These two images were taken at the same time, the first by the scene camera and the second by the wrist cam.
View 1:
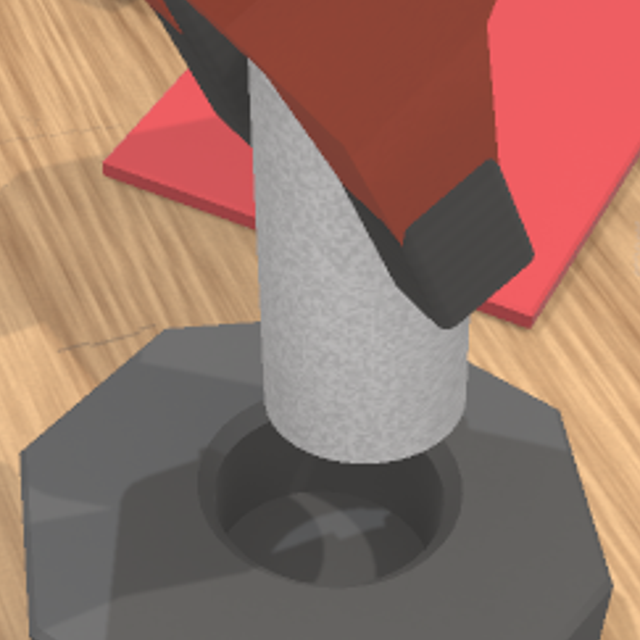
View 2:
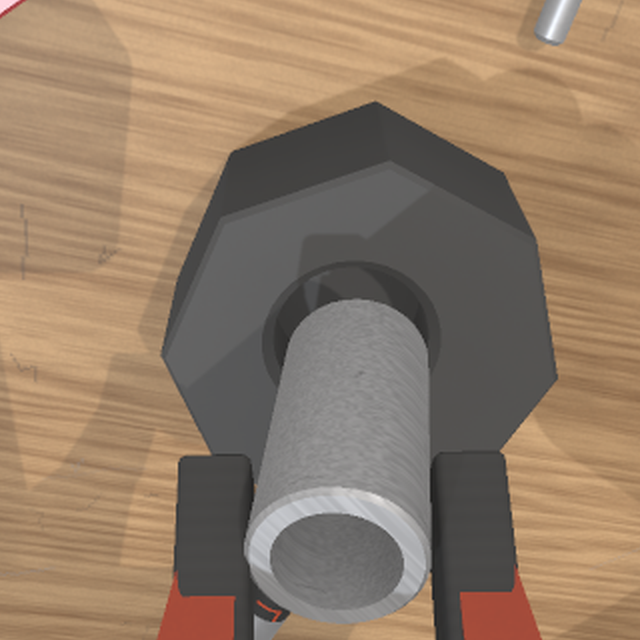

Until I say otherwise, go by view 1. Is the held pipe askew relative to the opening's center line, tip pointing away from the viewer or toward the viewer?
Toward

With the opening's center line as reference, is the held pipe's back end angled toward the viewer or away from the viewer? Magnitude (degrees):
5.0 degrees away

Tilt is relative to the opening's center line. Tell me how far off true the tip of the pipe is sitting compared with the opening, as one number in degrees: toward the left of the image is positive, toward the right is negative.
-3.7°

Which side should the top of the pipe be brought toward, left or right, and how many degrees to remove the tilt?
Right, 3.7°

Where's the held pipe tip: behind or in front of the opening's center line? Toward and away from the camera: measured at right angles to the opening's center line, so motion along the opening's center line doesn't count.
Behind

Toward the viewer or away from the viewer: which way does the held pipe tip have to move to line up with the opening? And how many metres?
0.0025 m toward
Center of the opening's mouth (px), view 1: (329, 483)
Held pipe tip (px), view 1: (364, 395)
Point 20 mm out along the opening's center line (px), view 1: (337, 367)
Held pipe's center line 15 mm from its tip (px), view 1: (364, 293)
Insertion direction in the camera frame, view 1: [0.01, 0.65, 0.76]
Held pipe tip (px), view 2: (356, 365)
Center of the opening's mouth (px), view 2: (351, 346)
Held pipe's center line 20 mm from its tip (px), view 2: (349, 436)
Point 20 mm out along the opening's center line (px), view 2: (357, 410)
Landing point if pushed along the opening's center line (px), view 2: (352, 325)
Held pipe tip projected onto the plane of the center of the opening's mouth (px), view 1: (358, 470)
